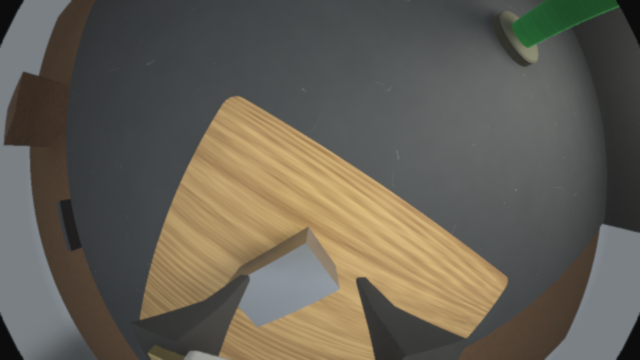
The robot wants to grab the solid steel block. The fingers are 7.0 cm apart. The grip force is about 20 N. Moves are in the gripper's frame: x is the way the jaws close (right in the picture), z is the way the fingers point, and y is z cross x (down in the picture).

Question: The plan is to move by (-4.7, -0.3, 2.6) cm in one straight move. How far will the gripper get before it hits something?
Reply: About 4.0 cm
